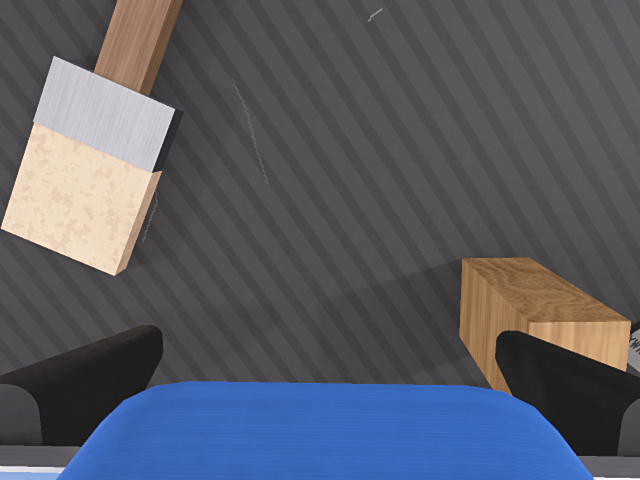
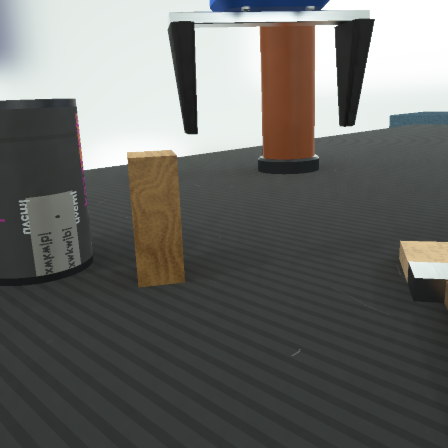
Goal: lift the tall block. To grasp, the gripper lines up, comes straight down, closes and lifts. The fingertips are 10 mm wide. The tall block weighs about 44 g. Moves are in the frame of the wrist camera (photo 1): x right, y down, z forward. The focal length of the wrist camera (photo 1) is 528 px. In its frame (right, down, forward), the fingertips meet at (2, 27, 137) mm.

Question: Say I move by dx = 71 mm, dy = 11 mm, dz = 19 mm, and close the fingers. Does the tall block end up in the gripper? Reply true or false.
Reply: true
